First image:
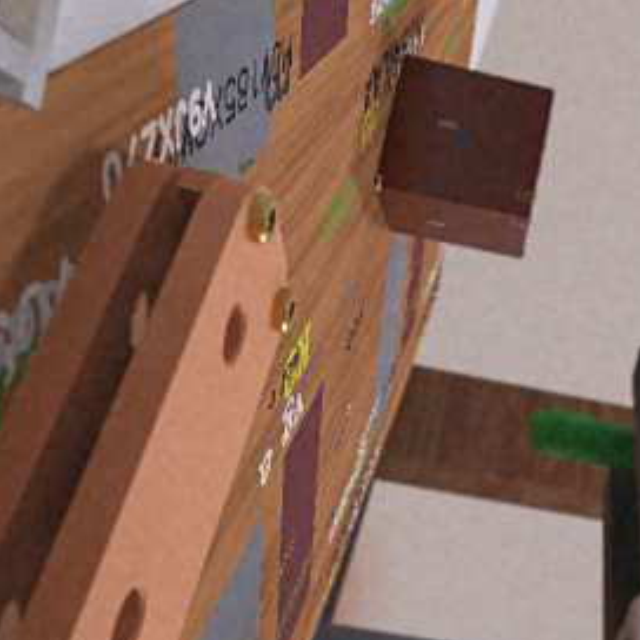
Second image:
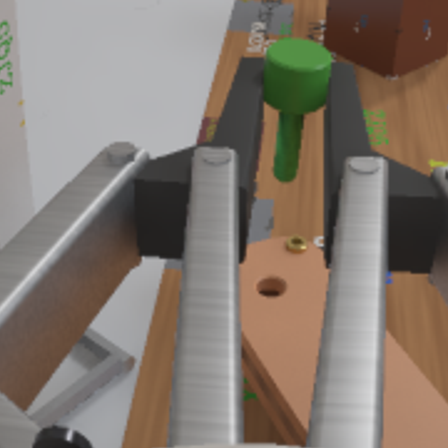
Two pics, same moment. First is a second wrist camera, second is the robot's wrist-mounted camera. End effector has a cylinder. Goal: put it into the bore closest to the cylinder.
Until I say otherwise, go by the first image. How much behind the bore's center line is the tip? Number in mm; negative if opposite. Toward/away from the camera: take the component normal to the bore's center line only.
-3.7

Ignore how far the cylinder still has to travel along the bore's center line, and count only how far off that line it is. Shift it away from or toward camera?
Away

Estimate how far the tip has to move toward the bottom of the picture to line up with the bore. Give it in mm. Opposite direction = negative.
-4.0

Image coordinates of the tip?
(528, 425)

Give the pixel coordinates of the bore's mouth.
(235, 333)

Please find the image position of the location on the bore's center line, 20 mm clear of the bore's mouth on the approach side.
(409, 367)

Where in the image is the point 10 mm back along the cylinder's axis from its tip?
(612, 445)

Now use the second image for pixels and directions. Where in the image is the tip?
(284, 180)

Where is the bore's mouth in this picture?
(270, 286)

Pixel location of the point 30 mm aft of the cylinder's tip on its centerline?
(298, 56)

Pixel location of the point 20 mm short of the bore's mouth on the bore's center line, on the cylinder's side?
(275, 220)

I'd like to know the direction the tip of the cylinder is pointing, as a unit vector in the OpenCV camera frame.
[-0.12, 0.85, 0.51]

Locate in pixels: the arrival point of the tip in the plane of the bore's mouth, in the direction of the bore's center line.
(274, 301)

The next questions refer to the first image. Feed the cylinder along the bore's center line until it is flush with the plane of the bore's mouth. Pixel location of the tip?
(218, 366)

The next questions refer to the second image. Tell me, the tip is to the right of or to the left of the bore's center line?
Right
